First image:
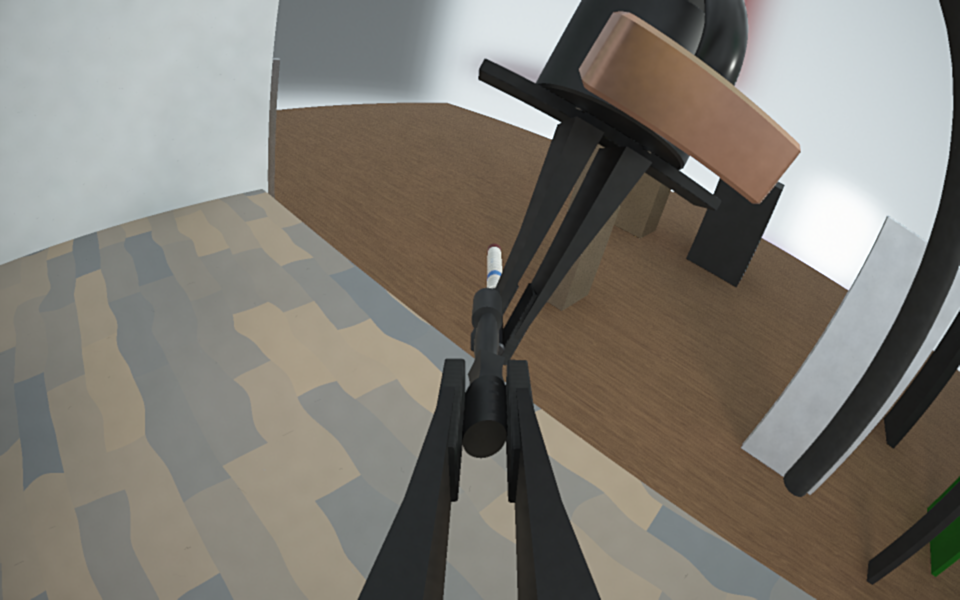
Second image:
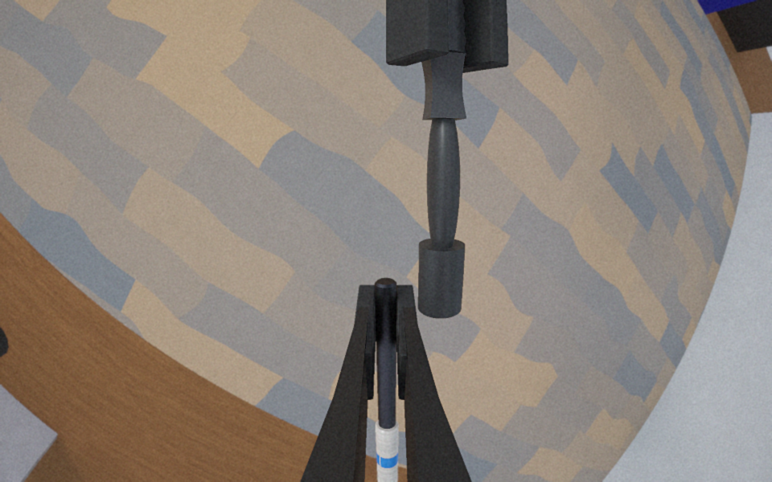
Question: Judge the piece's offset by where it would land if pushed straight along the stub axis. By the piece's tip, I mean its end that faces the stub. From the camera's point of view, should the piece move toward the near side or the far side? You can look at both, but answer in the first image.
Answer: Toward the far side.
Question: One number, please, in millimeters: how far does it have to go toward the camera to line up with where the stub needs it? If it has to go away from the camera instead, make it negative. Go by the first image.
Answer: -24.5 mm
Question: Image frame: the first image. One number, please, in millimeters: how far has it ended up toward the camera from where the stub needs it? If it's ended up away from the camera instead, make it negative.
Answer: +24.5 mm
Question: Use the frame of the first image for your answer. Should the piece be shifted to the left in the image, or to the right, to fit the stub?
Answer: It should be shifted to the right.
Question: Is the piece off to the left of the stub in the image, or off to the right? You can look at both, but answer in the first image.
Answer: It's off to the left.
